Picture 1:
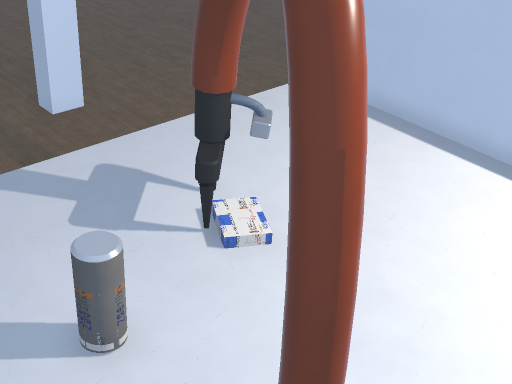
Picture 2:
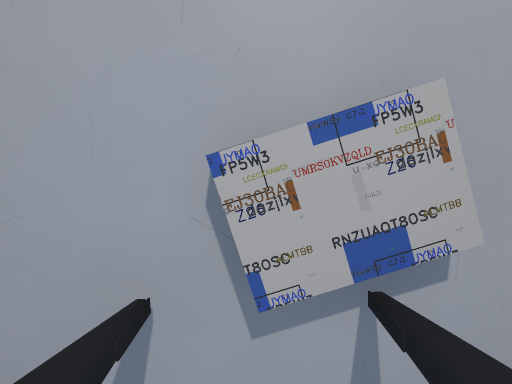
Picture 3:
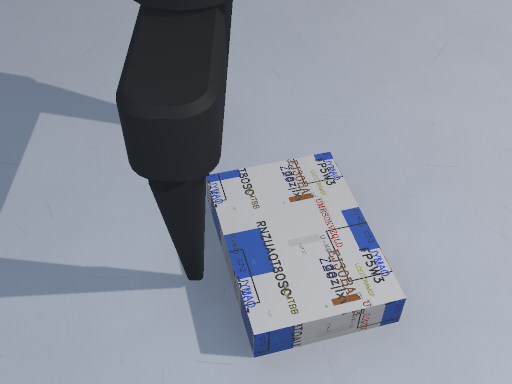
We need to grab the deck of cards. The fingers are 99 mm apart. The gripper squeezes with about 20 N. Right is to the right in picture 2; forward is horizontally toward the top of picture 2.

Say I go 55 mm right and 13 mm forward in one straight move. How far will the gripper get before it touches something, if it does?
About 48 mm
